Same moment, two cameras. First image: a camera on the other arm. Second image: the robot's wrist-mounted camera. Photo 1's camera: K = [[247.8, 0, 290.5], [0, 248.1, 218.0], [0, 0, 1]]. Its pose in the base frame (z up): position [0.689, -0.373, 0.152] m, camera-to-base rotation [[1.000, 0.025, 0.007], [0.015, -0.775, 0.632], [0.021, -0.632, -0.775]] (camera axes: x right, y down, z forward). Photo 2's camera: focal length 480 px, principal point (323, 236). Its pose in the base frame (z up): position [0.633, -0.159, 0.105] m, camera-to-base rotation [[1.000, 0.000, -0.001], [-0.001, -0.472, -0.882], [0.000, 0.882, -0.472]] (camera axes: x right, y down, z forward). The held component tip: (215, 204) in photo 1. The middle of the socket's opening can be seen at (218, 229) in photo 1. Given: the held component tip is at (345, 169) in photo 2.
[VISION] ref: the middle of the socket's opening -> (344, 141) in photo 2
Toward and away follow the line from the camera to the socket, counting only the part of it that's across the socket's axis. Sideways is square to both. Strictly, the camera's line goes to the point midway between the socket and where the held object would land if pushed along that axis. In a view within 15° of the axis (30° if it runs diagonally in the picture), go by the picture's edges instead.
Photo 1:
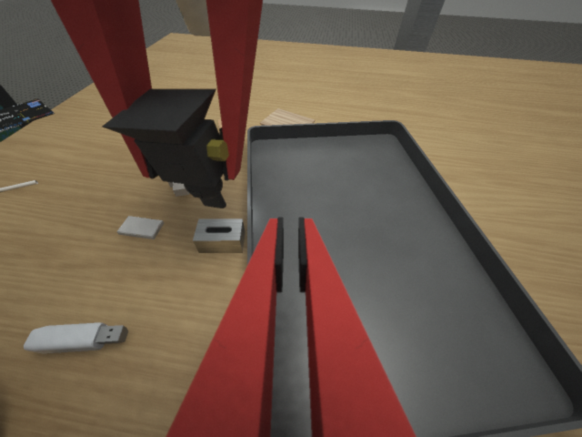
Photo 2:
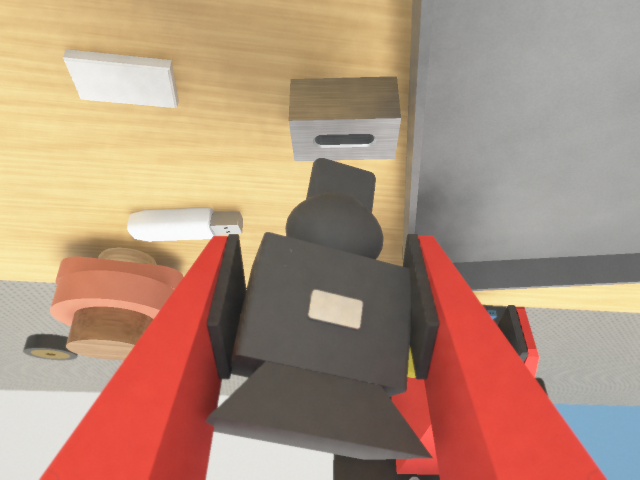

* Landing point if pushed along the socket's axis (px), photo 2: (343, 121)
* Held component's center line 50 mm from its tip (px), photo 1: (179, 139)
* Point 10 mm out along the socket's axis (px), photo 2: (345, 168)
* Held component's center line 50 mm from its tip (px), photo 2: (315, 356)
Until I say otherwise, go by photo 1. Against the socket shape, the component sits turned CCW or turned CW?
CW
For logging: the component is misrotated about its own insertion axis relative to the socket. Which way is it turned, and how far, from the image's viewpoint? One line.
clockwise 18 degrees
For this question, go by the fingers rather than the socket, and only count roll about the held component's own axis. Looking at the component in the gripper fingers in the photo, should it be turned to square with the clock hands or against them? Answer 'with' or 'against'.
against
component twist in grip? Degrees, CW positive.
+16°
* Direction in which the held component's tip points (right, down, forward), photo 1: [0.13, 0.62, 0.77]
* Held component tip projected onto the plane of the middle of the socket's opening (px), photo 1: (220, 220)
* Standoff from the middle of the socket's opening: 16.3 mm
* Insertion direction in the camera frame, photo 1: [-0.02, 0.63, 0.78]
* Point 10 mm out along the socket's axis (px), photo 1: (215, 220)
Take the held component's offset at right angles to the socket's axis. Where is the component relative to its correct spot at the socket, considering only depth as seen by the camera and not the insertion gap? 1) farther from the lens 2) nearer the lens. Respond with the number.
1
